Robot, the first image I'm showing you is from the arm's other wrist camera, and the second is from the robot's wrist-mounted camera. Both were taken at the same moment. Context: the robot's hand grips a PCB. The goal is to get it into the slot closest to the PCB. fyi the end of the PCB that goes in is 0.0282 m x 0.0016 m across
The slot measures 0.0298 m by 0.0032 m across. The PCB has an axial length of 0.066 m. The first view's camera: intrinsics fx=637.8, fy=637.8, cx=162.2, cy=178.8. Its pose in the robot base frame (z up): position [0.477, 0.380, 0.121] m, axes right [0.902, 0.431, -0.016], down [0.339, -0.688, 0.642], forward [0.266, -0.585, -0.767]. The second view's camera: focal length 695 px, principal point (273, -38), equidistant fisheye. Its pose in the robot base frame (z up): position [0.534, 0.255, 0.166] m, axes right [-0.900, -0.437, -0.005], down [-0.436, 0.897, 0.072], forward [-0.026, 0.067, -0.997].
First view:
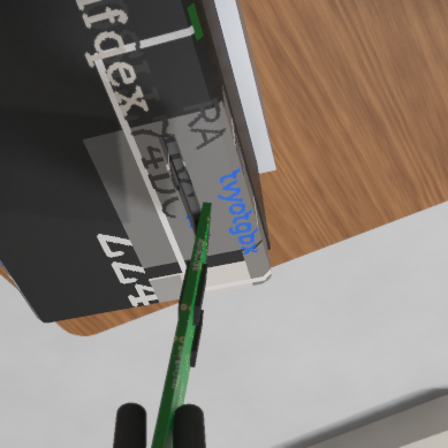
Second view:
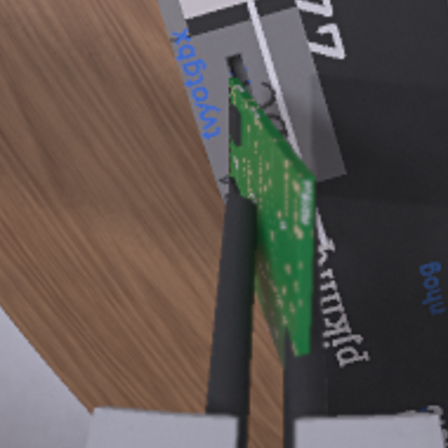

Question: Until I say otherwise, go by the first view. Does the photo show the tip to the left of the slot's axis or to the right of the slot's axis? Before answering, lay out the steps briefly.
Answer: Tip at (203, 251), slot at (184, 190)
Gap along the axis ≈ 18.6 mm
Pushed straight in, it lands at (200, 189)
Its miss has a component of 16.0 px to the right
Scale that way ≈ 4.58 px/mm
Offset = 16.0 / 4.58 = 3.5 mm
Answer: Right
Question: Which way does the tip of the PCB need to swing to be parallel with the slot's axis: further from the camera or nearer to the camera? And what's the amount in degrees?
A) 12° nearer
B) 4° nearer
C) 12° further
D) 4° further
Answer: D
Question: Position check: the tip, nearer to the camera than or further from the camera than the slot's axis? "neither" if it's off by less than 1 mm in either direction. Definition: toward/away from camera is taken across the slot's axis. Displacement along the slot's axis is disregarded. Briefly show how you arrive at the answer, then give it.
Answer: The first view: tip at (203, 251), slot at (184, 190)
The second view: tip at (232, 146), slot at (253, 118)
Let g be the gap along the axis, d the offset away from the first view's camera, and s the offset to the right in the first view
s ≈ 3.5 mm
In the first view it looks 12.1 mm out along the axis: 0.65 g + 0.76 d - 0.01 s = 12.1
In the second view it looks 6.1 mm out along the axis: 0.29 g - 0.94 d + 0.16 s = 6.1
Solving: g = 18.8 mm, d = -0.1 mm
Answer: neither
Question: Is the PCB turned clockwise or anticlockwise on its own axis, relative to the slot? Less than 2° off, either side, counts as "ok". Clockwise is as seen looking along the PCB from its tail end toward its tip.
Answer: Clockwise
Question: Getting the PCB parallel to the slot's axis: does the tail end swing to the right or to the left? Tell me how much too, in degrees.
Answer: Right, 11°
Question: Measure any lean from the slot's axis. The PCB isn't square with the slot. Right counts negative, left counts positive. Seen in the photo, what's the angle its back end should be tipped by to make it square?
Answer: -11°
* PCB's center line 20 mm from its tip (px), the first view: (186, 338)
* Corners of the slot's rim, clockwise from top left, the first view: (157, 139), (172, 135), (208, 235), (195, 237)
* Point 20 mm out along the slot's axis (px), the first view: (186, 257)
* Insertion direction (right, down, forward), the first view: [0.02, -0.64, 0.77]
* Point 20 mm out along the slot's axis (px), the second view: (249, 147)
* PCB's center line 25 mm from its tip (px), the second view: (250, 185)
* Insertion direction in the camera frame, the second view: [0.01, -0.07, 1.00]
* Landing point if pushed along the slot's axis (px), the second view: (237, 119)
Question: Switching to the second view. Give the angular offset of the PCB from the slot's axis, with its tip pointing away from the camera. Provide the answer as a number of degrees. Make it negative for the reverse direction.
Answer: 6
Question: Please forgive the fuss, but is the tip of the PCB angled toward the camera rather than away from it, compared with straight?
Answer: No
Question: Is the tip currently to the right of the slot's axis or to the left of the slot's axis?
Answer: Left
